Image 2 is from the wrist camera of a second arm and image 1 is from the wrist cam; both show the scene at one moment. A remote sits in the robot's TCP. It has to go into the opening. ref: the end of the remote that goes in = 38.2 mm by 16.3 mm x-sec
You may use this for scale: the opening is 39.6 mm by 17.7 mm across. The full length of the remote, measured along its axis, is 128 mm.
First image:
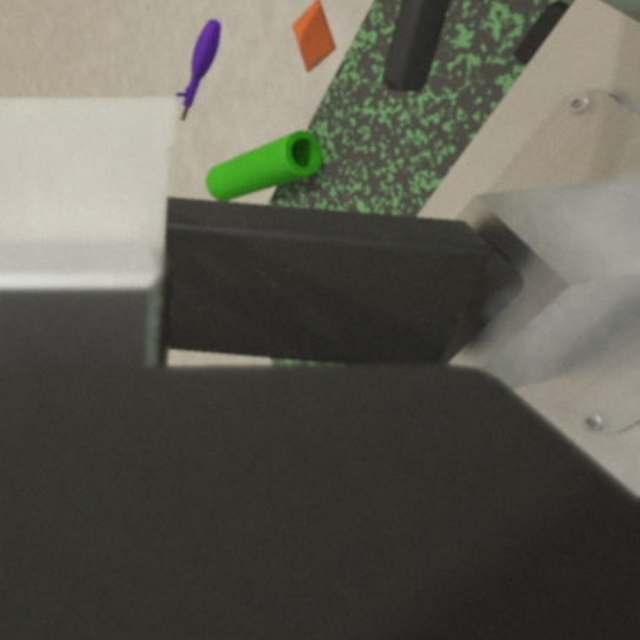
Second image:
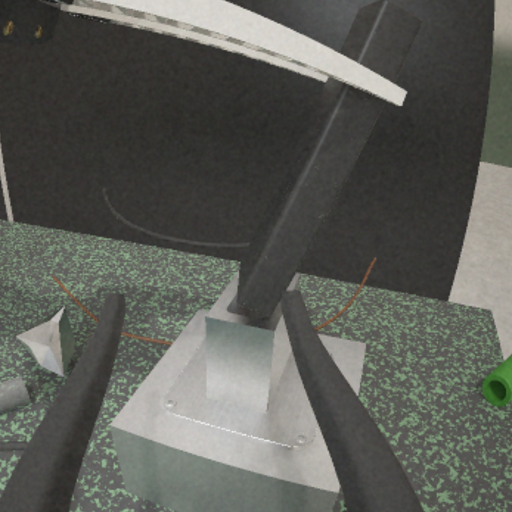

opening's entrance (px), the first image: (454, 307)
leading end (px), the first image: (448, 298)
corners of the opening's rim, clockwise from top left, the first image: (476, 230), (529, 283), (434, 376), (395, 326)
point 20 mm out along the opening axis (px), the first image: (394, 318)
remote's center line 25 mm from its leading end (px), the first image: (350, 289)
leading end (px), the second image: (254, 287)
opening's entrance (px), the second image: (257, 293)
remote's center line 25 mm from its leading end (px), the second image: (278, 241)
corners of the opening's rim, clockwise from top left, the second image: (251, 271), (285, 277), (264, 319), (224, 311)
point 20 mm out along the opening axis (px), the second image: (259, 254)
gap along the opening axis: 5.7 mm
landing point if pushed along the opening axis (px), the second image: (254, 298)
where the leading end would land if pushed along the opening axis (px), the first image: (465, 295)

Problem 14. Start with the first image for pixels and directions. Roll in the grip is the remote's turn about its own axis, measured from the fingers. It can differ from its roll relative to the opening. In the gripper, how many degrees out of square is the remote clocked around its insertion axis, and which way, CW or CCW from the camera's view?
10° CW

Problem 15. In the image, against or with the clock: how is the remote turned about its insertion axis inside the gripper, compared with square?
with the clock

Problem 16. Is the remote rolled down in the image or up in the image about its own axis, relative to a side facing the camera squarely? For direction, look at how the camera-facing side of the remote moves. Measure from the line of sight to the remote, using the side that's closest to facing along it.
down

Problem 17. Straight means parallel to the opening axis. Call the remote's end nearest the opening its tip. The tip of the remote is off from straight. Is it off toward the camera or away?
toward

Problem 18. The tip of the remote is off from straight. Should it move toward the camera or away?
away

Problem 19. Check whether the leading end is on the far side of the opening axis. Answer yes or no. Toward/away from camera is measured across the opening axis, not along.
no

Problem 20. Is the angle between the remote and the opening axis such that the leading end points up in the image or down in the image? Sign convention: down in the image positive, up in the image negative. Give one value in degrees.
+15

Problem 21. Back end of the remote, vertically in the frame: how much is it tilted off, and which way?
15°, up

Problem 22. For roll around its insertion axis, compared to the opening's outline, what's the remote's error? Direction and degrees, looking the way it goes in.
Counterclockwise 16°

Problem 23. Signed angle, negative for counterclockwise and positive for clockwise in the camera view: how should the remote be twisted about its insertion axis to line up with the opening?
16°

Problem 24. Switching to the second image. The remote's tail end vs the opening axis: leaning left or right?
right
